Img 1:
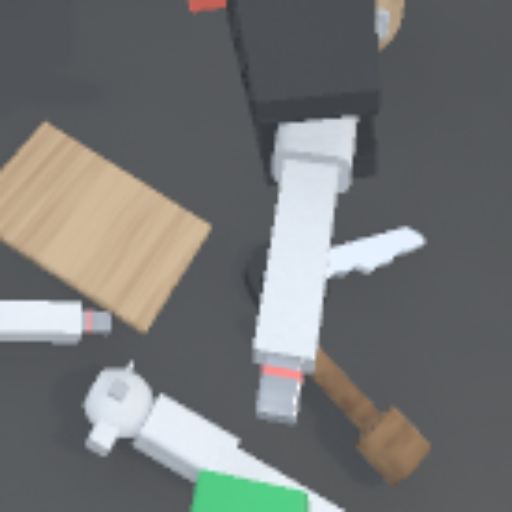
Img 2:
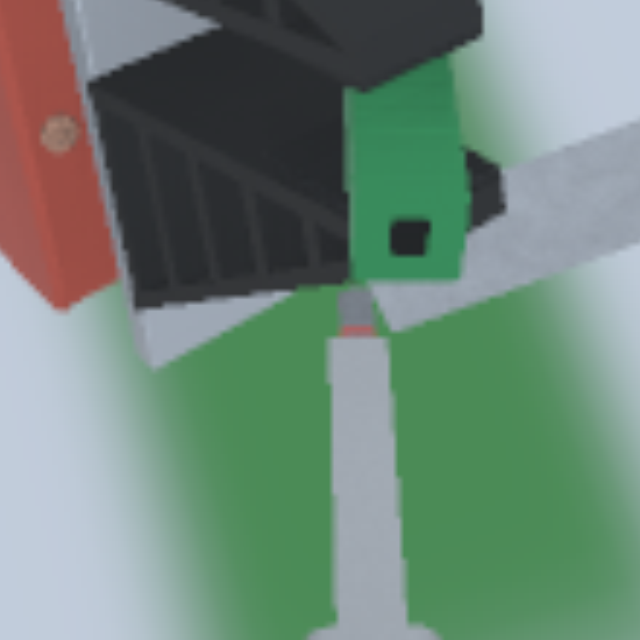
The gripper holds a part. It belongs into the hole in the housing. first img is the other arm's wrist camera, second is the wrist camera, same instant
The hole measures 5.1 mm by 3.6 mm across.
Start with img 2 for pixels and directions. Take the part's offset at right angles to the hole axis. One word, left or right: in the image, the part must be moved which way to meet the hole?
right
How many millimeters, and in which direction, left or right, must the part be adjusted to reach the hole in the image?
5.3 mm, right
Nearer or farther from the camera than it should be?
farther
